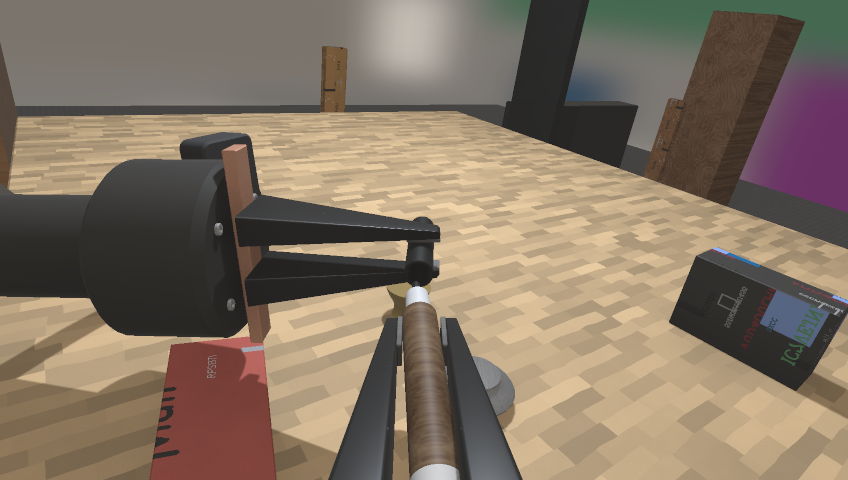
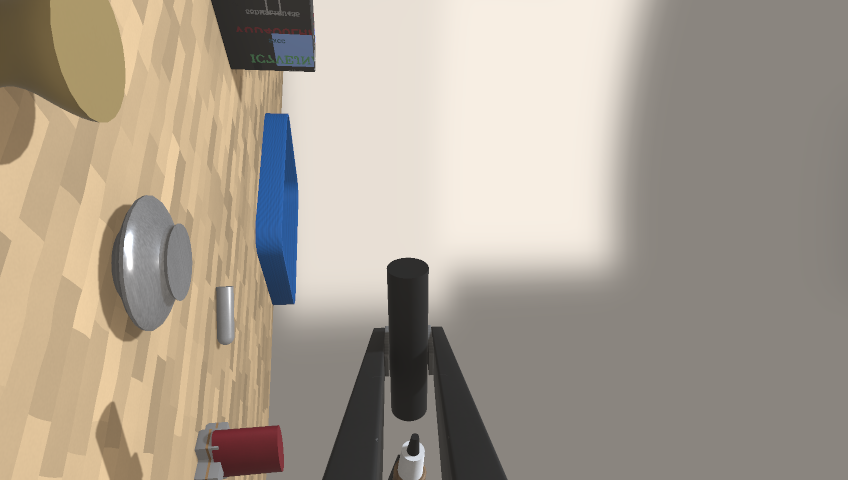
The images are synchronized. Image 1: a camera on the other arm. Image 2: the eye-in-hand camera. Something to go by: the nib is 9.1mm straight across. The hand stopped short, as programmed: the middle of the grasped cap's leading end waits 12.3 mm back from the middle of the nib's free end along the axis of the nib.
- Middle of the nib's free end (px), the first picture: (415, 284)
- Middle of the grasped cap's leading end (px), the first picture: (418, 274)
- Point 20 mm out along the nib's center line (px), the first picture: (413, 258)
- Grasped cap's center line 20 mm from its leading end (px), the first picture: (420, 254)
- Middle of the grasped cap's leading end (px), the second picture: (409, 408)
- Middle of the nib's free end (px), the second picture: (415, 436)
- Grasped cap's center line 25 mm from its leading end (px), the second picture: (408, 347)
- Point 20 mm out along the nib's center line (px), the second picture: (421, 396)
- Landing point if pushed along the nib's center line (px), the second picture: (406, 431)
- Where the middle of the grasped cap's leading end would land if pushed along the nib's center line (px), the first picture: (420, 291)
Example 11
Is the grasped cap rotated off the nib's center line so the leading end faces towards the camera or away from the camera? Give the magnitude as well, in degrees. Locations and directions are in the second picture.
Towards, 4.6°
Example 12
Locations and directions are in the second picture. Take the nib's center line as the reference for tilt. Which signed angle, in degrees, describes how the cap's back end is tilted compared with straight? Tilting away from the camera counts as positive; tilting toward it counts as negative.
+4.6°
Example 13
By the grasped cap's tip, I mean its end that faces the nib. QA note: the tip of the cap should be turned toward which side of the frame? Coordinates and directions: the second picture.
Left
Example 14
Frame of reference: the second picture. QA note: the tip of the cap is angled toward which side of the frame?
Right
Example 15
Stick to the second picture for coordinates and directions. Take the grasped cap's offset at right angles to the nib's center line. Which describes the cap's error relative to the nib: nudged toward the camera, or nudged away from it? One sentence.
It's nudged away from the camera.
